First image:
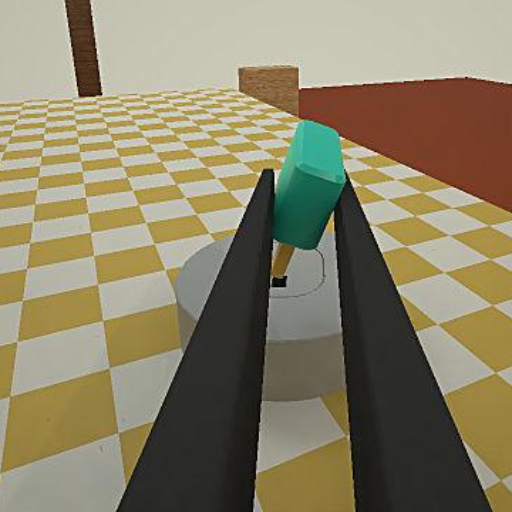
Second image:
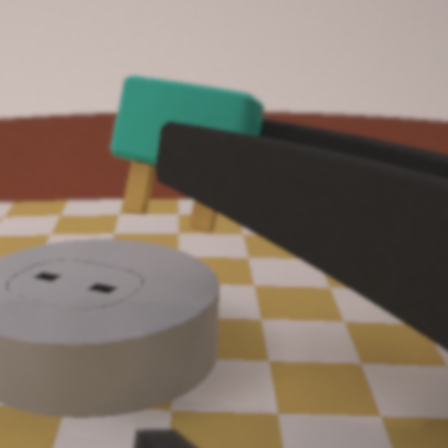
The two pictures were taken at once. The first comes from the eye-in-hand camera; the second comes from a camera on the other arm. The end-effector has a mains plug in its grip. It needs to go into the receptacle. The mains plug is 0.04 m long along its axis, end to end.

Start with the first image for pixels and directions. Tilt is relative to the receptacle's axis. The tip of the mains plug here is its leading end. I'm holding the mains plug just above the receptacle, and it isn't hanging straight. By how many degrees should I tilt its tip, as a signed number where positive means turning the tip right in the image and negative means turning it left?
19.3°
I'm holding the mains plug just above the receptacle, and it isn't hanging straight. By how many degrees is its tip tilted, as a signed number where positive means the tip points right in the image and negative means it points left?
-19.3°
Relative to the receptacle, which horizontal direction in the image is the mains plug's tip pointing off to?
Left
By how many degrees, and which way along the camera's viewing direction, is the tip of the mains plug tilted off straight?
6.8° away from the camera
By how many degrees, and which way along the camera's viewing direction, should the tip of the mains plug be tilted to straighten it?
6.8° toward the camera
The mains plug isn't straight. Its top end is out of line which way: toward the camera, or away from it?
toward
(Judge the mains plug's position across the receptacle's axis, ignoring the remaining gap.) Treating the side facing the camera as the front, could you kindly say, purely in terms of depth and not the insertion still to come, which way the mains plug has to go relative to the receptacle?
Toward the back
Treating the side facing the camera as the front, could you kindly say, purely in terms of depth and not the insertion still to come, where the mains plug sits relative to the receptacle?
In front of it
